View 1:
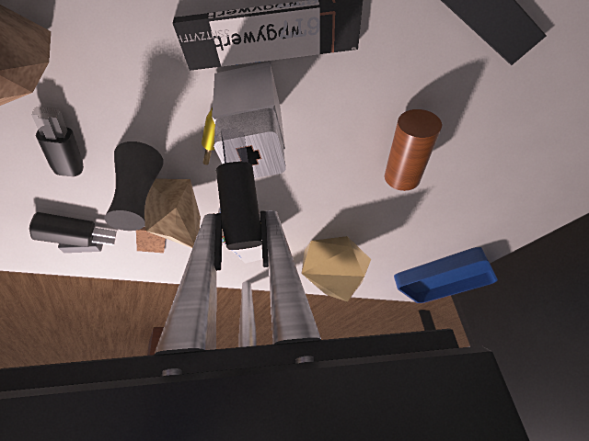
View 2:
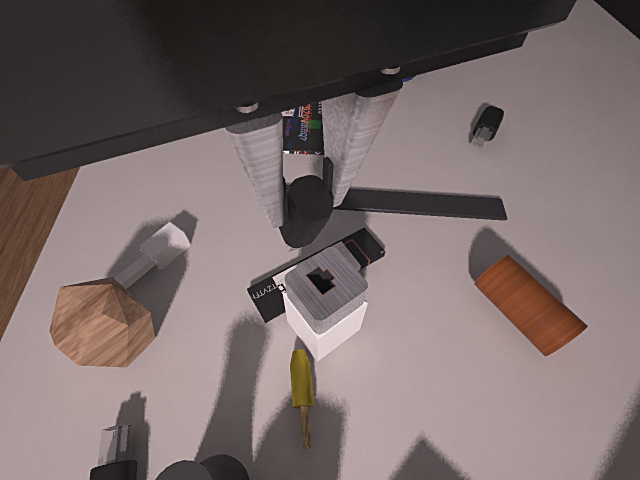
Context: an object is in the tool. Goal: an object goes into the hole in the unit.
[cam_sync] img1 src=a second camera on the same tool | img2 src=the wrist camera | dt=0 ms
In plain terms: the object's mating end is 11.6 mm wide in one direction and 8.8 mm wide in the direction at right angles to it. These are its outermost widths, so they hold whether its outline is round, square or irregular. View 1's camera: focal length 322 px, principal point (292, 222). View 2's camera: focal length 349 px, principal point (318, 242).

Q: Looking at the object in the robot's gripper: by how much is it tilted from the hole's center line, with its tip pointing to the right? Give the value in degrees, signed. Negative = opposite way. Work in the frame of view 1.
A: -6
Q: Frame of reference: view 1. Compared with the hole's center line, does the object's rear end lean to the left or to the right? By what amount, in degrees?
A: right, 6°
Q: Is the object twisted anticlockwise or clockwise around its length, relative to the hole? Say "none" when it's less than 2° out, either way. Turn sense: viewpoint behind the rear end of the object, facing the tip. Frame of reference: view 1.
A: clockwise
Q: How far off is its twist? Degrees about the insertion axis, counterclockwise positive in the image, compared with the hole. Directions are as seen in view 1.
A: -12
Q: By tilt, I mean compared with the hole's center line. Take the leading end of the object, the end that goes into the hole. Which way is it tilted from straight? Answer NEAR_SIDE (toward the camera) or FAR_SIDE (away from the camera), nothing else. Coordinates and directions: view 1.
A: NEAR_SIDE
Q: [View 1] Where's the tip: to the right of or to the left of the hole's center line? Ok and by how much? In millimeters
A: left, 7.2 mm
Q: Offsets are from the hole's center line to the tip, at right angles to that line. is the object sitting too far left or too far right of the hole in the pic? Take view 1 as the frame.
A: too far left
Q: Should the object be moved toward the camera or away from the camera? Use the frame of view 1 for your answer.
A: away from the camera
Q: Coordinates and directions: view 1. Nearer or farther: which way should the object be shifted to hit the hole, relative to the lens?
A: Farther
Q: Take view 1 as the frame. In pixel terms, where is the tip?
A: (230, 135)
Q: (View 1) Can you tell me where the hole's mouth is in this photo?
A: (247, 156)
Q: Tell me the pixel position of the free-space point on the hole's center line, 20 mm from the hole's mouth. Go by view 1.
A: (248, 189)
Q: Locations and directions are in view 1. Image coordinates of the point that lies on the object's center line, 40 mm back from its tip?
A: (242, 232)
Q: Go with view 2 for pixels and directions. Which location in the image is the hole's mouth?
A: (320, 280)
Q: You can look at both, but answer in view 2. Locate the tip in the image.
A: (290, 238)
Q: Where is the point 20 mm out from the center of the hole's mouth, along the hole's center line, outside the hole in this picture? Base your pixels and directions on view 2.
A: (321, 256)
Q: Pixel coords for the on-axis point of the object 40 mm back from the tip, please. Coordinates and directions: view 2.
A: (308, 203)
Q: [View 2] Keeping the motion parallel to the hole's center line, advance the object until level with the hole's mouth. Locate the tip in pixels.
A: (291, 249)
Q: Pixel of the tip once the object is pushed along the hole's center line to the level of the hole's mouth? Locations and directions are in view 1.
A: (230, 120)
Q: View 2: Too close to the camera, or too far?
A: Too far.
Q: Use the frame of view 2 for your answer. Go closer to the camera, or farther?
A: Closer.
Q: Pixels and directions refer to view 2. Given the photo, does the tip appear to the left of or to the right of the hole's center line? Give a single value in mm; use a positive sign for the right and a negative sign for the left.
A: -12.9
